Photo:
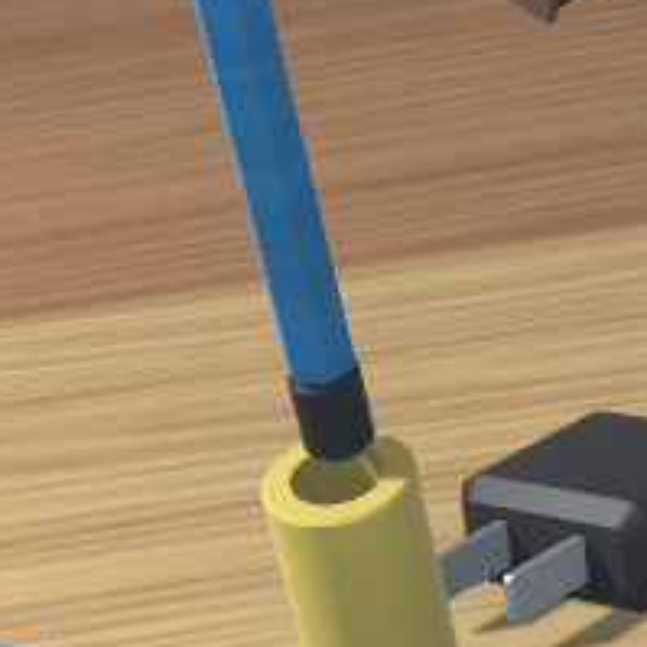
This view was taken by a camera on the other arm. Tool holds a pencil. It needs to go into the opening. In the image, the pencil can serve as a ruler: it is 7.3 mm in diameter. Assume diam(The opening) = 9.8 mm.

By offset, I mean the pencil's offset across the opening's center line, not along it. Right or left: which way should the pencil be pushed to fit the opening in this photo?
It should be pushed to the left.
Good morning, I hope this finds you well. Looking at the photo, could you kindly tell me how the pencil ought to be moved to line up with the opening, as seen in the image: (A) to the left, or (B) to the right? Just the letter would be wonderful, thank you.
A
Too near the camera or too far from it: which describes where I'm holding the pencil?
Too far from it.
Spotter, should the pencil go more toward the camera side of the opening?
Yes
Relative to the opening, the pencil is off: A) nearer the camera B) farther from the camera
B
